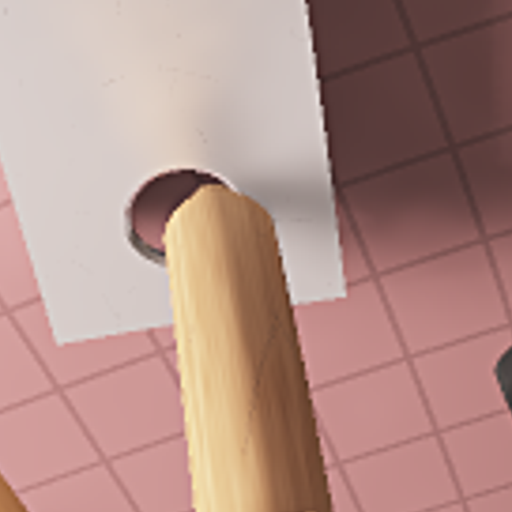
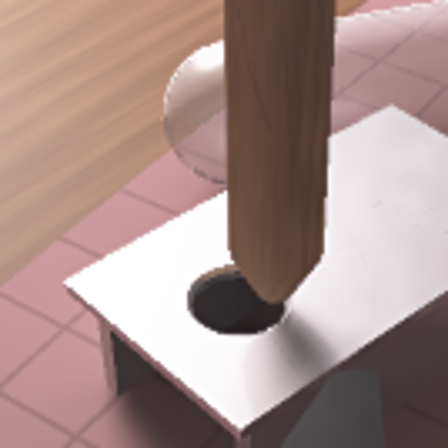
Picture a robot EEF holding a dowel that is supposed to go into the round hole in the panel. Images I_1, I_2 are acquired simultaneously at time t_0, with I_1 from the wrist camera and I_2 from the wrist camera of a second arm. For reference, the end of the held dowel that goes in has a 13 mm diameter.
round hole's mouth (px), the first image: (185, 219)
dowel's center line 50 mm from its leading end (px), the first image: (260, 489)
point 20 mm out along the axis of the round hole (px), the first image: (199, 317)

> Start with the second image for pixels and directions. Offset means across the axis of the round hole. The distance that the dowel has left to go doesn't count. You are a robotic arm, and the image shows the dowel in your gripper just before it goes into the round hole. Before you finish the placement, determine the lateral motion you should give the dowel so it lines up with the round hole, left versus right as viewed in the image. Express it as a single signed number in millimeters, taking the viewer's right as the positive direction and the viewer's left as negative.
-5.1 mm

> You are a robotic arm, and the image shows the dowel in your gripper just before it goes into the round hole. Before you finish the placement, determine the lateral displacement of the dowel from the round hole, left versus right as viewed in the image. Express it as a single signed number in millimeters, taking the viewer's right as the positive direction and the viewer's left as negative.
+5.1 mm
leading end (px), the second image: (275, 290)
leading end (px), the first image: (213, 201)
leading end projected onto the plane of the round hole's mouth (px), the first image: (212, 191)
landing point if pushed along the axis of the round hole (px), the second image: (275, 301)
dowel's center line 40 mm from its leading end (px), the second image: (279, 43)
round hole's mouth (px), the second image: (238, 298)
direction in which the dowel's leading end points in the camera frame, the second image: [0.00, 0.63, 0.78]
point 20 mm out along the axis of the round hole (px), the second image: (237, 187)
